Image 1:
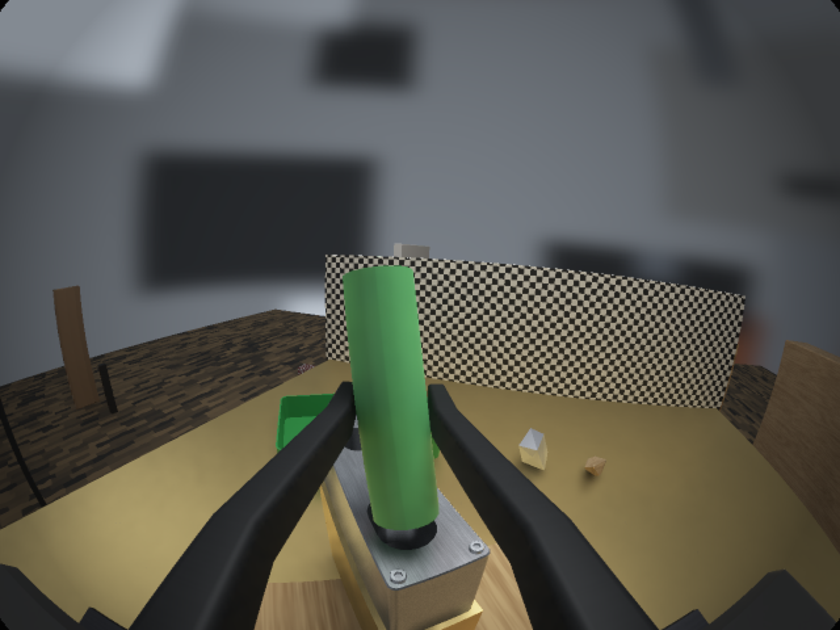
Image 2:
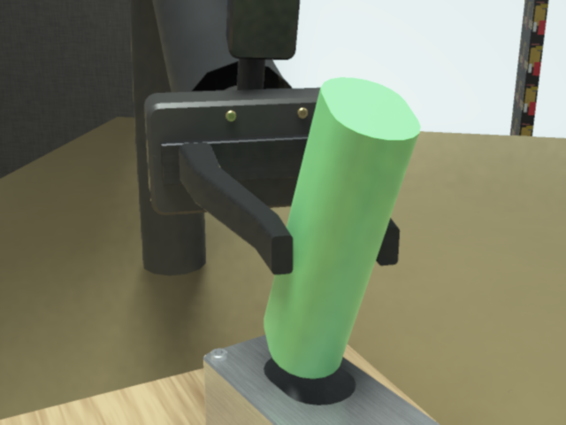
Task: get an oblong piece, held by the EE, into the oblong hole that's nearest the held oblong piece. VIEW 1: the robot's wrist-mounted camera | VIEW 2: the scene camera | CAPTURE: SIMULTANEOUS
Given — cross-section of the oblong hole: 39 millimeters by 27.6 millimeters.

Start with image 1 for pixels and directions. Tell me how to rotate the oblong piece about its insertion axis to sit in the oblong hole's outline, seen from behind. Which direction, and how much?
Counterclockwise, 22 degrees
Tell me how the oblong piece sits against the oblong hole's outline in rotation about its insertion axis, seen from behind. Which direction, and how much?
Clockwise, 22 degrees
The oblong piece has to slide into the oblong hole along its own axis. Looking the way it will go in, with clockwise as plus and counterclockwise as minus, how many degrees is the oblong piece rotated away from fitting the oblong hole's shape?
+22°
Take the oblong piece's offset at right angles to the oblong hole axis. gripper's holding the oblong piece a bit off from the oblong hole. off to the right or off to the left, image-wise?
to the right
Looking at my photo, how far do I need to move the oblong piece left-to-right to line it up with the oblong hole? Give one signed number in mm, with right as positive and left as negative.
-1.9 mm
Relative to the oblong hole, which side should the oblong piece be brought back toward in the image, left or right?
Left
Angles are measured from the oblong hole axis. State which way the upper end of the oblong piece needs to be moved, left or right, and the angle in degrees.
Right, 8 degrees
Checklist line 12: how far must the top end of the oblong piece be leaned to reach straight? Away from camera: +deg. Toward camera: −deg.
-17°
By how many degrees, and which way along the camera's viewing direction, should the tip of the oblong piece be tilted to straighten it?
17° away from the camera
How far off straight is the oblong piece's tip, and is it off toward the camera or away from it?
17°, toward the camera
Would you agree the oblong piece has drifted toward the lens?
Yes
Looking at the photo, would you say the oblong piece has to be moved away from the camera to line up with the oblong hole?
Yes
